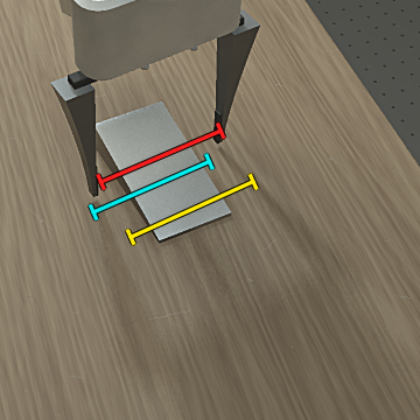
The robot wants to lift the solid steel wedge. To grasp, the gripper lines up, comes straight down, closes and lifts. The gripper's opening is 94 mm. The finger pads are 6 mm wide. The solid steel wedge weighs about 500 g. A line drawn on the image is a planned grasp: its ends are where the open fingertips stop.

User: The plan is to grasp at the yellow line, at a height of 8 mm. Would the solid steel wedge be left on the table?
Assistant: Yes
